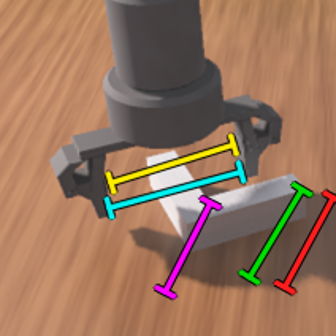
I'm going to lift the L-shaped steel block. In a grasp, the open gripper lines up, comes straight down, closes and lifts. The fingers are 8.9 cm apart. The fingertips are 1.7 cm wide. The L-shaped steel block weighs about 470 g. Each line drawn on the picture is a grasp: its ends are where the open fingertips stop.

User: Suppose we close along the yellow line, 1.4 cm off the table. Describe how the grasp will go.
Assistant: It swings in the fingers, since they grip too far from its center of mass.
